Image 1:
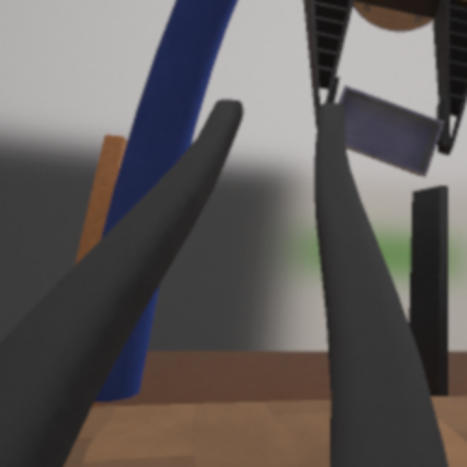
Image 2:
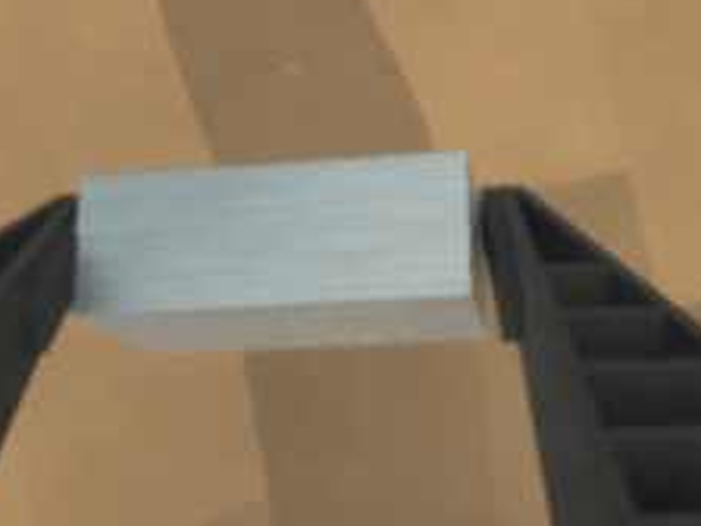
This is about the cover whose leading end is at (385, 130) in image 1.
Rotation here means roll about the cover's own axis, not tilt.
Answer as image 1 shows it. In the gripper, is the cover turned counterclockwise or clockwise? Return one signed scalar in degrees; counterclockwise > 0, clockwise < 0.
-9
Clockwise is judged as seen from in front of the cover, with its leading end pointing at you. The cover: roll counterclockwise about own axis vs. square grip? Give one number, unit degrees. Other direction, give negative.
-9
